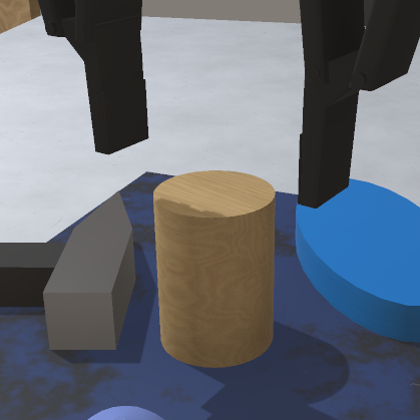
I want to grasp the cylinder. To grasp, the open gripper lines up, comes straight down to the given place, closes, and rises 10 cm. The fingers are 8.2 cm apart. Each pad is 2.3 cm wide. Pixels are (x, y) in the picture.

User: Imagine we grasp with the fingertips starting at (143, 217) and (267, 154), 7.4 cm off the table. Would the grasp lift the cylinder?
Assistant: No.
